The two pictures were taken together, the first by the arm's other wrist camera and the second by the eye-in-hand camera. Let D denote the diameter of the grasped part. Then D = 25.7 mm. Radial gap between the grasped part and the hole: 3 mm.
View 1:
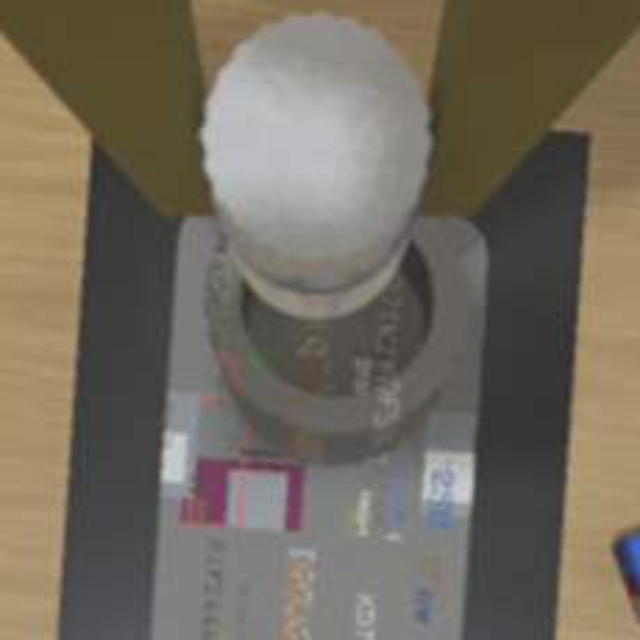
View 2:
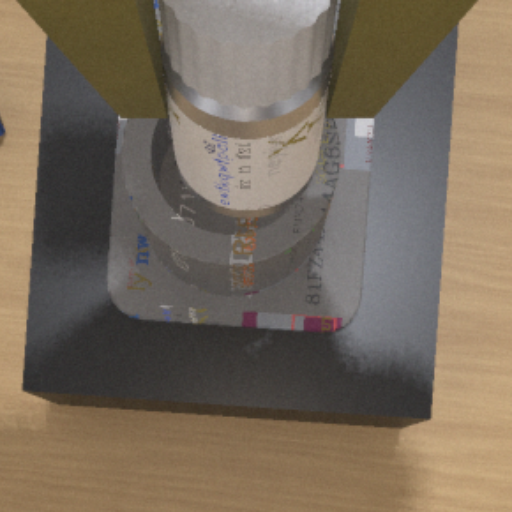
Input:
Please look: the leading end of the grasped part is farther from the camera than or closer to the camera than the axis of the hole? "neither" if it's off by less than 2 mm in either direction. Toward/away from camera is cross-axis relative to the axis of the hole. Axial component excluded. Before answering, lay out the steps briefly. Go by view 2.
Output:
View 2: lower end at (246, 159), hole at (230, 154)
View 1: lower end at (318, 233), hole at (337, 300)
Let g be the gap along the axis, d the offset away from view 2's camera, and s the offset to the right in view 2
s ≈ 3.0 mm
In view 2 it looks -1.0 mm out along the axis: 0.38 g + 0.92 d - 0.02 s = -1.0
In view 1 it looks 9.3 mm out along the axis: 0.35 g - 0.93 d - 0.08 s = 9.3
Solving: g = 11.7 mm, d = -5.9 mm
Answer: Closer

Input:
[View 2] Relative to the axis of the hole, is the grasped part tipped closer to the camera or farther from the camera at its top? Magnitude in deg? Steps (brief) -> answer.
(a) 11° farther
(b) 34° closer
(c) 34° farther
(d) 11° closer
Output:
Lower end at (246, 159)
30 mm back along its center line: (247, 37)
If it were straight, that would be at (246, 75)
The difference has a component of 40.7 px farther from the camera
At about 6.9 px/mm, that's 40.7 / 6.9 = 5.9 mm
Its top leans asin(5.9 / 30) = 11° that way, so its lower end points closer to the camera
Answer: a

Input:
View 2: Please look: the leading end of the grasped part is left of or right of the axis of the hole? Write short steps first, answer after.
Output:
Lower end at (246, 159), hole at (230, 154)
Gap along the axis ≈ 11.7 mm
Pushed straight in, it lands at (246, 183)
Its miss has a component of 15.2 px right
Scale that way ≈ 5.06 px/mm
Offset = 15.2 / 5.06 = 3.0 mm
Answer: Right
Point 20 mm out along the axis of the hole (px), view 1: (340, 248)
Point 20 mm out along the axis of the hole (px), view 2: (228, 106)
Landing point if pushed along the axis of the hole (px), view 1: (318, 265)

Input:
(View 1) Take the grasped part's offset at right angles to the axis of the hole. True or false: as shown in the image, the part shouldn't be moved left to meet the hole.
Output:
True

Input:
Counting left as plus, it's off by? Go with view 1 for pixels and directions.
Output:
3.3 mm
